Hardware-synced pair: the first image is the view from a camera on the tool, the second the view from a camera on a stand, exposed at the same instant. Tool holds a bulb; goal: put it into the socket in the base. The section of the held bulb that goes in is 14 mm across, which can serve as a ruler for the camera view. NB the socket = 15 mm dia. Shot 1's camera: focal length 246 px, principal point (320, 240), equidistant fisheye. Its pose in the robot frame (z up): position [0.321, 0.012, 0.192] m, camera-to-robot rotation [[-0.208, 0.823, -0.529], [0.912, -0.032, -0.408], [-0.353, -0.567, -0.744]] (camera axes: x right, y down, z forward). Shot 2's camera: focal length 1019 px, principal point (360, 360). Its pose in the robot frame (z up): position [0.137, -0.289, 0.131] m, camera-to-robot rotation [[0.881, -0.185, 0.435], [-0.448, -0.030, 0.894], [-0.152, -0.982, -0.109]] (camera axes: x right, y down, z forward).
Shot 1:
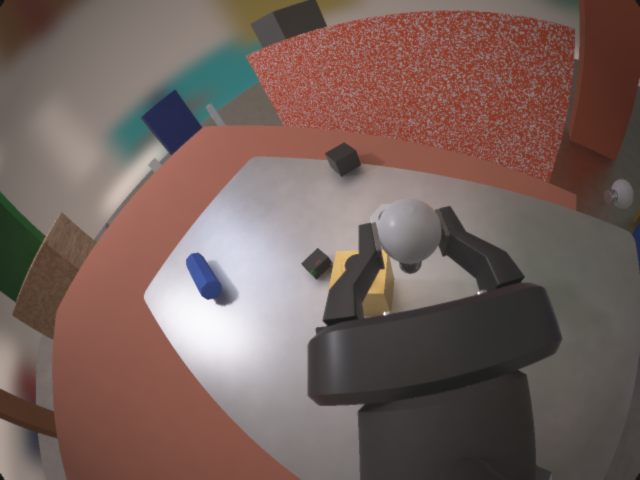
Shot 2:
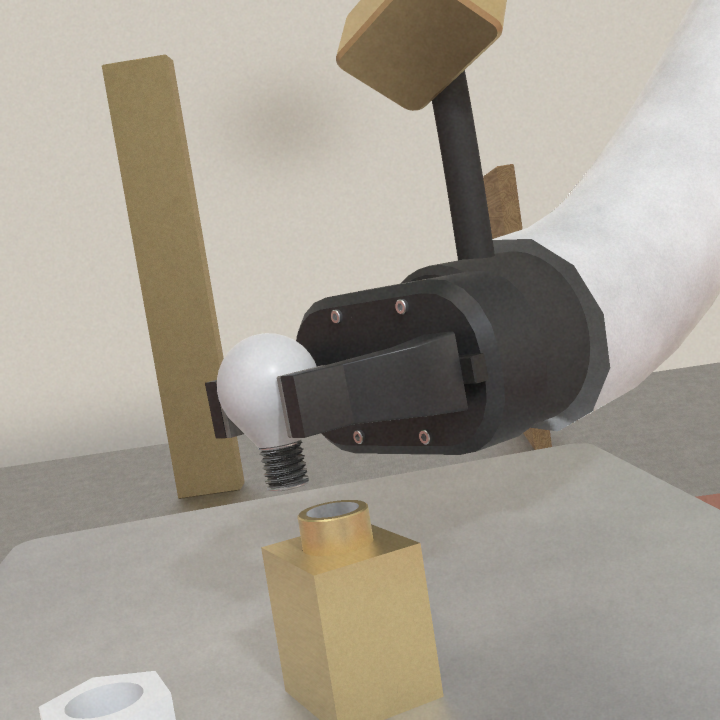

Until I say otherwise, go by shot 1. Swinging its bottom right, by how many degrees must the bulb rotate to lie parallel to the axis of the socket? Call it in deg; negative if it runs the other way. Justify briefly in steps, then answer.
Bottom at (410, 264)
30 mm back along its center line: (409, 233)
If it were straight, that would be at (406, 234)
The difference has a component of 2.7 px right
At about 1.97 px/mm, that's 2.7 / 1.97 = 1.4 mm
Its tail end leans asin(1.4 / 30) = 3° that way, so its bottom points left
Answer: 3

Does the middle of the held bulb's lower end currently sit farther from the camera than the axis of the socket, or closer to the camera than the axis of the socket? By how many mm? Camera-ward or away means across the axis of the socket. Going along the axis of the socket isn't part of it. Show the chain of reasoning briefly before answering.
Shot 1: bottom at (410, 264), socket at (355, 264)
Shot 2: bottom at (288, 486), socket at (332, 509)
Let g be the gap along the axis, d the offset away from shot 1's camera, and s the offset to the right in shot 1
s ≈ 32.2 mm
In shot 1 it looks -14.6 mm out along the axis: 0.54 g + 0.82 d - 0.16 s = -14.6
In shot 2 it looks 9.4 mm out along the axis: 0.97 g - 0.17 d + 0.18 s = 9.4
Solving: g = 1.5 mm, d = -12.5 mm
Answer: closer, 12.5 mm
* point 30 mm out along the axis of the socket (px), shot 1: (342, 236)
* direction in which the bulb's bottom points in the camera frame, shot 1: [0.31, 0.58, 0.76]
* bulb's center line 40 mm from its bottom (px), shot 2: (263, 360)
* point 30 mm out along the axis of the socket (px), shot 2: (315, 405)
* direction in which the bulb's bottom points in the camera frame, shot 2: [0.18, 0.98, 0.07]
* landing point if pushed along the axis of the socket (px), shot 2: (289, 490)
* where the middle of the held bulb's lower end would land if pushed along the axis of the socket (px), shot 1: (410, 265)

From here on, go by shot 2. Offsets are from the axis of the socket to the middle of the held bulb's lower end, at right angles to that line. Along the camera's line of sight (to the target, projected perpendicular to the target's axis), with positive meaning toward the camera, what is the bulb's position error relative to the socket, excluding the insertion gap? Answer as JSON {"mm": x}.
{"mm": -32.5}
